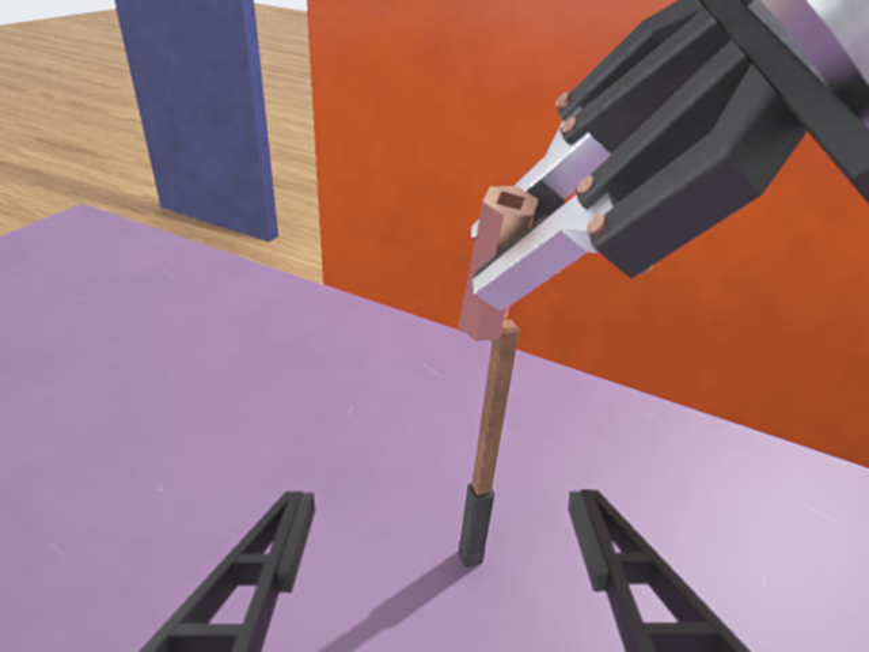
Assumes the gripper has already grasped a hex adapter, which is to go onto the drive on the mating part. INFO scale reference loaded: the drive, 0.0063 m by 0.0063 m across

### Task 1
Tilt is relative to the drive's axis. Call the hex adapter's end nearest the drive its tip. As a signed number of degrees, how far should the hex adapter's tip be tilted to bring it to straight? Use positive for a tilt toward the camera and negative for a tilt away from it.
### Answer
+9°
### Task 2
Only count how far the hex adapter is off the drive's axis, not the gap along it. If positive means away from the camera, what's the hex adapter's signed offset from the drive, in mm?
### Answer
-5.1 mm
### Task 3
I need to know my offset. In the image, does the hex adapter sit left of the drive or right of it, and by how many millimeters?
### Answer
Left of it, 8.1 mm
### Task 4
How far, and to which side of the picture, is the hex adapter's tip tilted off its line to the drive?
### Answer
4° to the left
